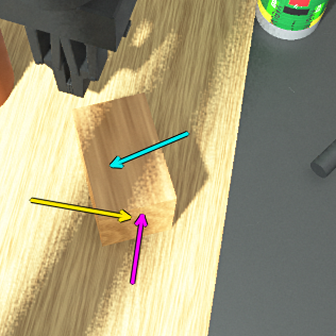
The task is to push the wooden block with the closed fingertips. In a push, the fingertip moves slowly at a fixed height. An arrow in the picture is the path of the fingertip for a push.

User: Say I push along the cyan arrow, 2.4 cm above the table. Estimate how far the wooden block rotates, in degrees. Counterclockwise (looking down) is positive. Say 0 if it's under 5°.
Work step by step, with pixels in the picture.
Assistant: The push goes from (186, 133) to (112, 165).
In the picture, it goes mostly left.
The center of mass is at (122, 171). Projected to the push's height, it's at (123, 176).
The push's line passes above the center of mass.
Pushing left, above the center of mass, turns it counterclockwise.
Answer: 52
